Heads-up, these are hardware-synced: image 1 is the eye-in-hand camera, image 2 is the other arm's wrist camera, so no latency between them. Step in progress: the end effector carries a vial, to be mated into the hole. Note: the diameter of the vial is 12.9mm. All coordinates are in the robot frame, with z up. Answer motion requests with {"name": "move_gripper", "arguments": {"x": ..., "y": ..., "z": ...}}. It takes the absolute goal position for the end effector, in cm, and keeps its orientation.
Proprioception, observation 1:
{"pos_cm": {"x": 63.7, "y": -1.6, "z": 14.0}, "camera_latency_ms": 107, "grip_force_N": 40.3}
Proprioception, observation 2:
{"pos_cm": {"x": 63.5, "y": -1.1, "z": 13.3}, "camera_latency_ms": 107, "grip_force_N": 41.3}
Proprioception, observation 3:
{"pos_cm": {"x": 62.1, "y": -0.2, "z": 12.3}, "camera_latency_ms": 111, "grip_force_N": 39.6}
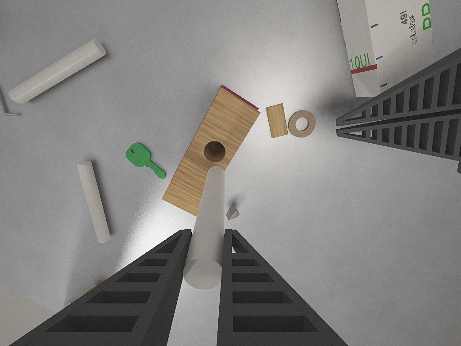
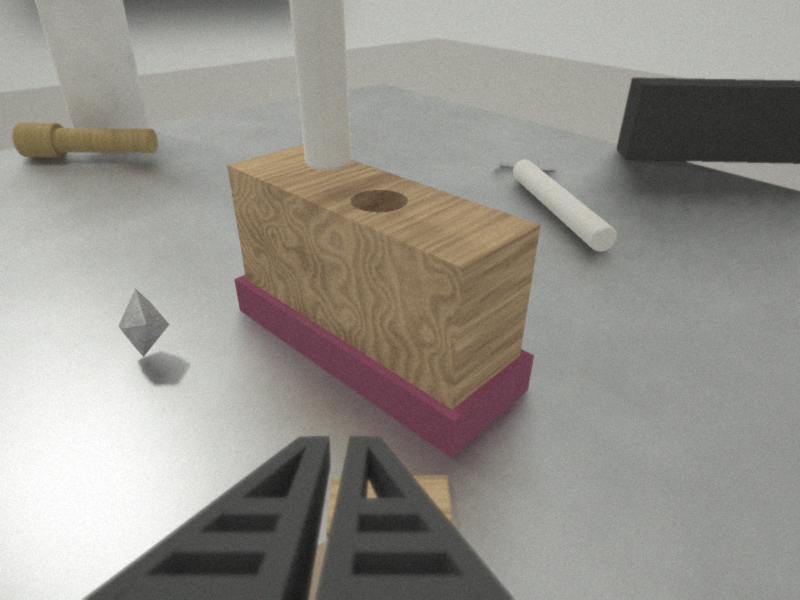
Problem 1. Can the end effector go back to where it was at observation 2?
{"name": "move_gripper", "arguments": {"x": 63.5, "y": -1.1, "z": 13.3}}
